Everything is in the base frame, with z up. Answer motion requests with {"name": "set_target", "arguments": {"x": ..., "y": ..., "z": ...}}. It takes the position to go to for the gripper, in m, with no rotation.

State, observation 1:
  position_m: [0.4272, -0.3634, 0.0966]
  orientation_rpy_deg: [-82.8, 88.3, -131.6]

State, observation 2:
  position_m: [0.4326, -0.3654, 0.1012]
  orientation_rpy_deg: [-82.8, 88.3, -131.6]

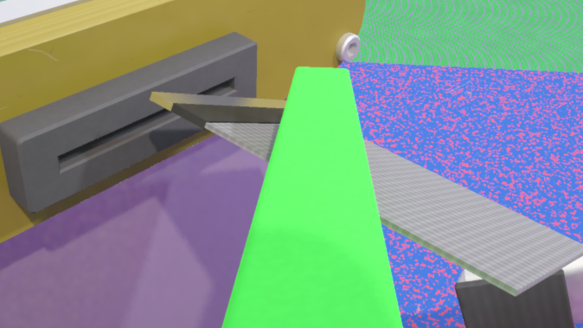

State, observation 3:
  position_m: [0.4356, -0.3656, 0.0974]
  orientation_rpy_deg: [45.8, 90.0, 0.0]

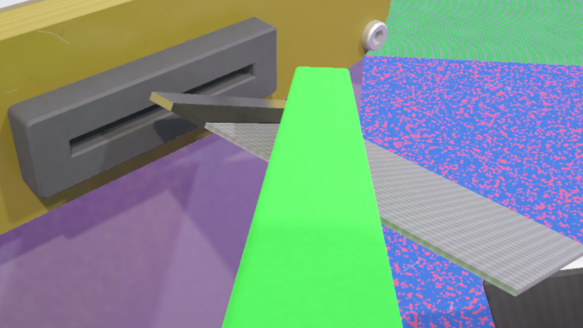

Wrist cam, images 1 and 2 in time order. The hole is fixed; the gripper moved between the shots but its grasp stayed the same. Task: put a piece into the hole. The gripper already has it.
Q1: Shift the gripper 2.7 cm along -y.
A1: {"name": "set_target", "arguments": {"x": 0.4356, "y": -0.3926, "z": 0.0974}}
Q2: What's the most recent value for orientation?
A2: [45.8, 90.0, 0.0]
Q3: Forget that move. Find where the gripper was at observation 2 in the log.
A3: [0.4326, -0.3654, 0.1012]
